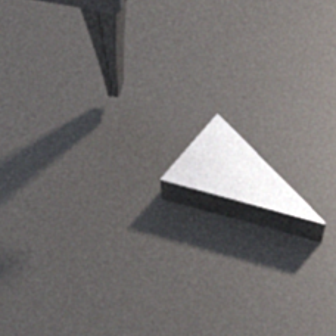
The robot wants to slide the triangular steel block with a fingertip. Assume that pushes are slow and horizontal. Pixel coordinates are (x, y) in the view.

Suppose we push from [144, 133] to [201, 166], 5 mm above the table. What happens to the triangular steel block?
It slides along with almost no turn.
